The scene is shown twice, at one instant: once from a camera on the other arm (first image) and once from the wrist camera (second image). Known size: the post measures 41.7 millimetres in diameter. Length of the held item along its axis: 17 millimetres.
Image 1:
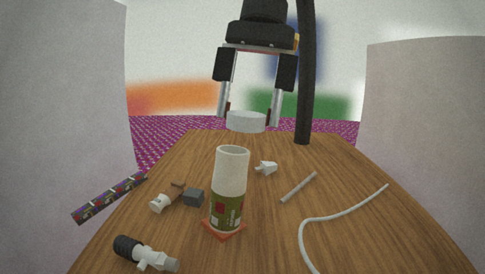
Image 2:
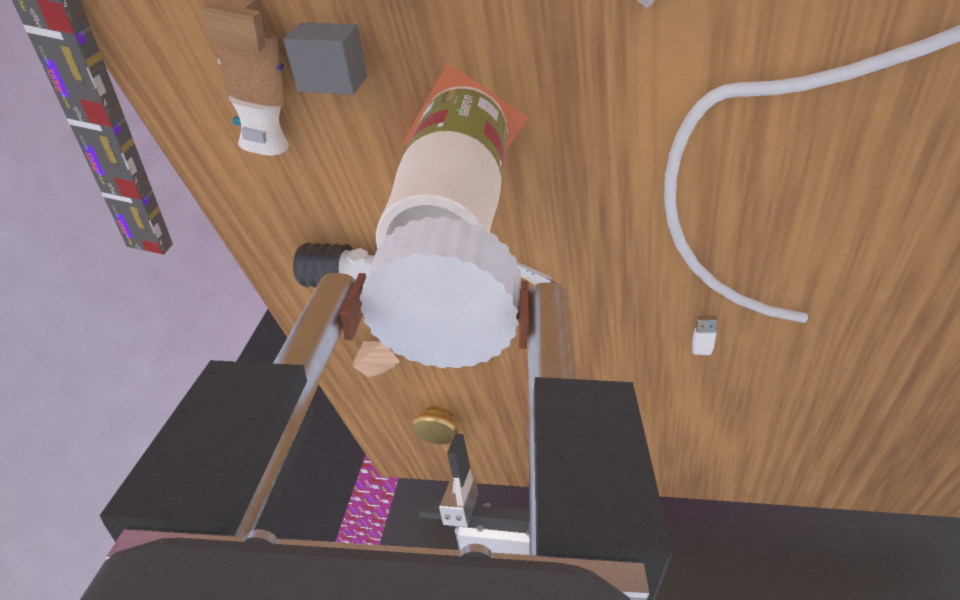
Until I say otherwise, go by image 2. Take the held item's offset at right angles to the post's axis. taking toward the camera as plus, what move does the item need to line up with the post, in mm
-8.6 mm
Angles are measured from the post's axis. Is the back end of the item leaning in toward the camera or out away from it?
away
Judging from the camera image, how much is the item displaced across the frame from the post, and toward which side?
8.1 mm toward the right
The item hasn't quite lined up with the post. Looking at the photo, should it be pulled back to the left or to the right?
It should be pulled back to the left.
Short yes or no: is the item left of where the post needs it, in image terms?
No
